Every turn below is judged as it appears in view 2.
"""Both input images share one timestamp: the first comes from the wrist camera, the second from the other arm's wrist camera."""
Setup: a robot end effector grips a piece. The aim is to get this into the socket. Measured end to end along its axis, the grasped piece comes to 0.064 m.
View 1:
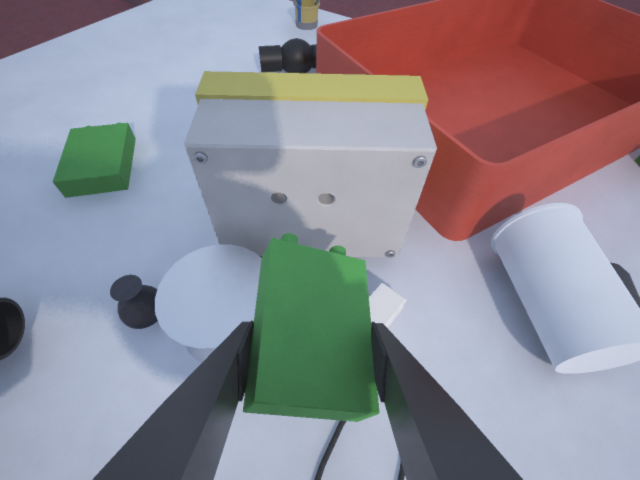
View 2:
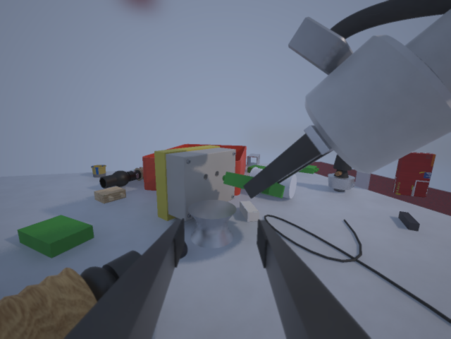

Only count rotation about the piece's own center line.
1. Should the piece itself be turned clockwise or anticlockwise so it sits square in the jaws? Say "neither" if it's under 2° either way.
Anticlockwise
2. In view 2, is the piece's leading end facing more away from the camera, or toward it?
Away
